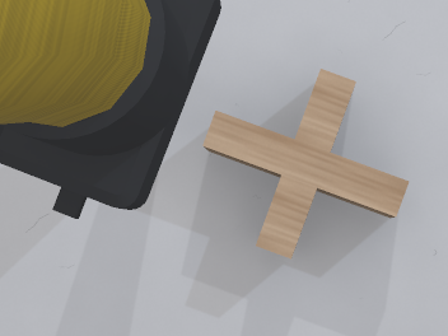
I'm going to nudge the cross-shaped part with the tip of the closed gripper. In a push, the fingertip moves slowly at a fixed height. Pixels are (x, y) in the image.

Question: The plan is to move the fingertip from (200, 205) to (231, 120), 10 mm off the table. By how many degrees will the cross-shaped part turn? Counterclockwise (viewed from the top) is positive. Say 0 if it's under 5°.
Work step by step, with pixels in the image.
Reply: In the image, it goes mostly up.
The center of mass is at (305, 165).
The push's line passes left of the center of mass.
Pushing up, left of the center of mass, turns it clockwise.
Answer: -29
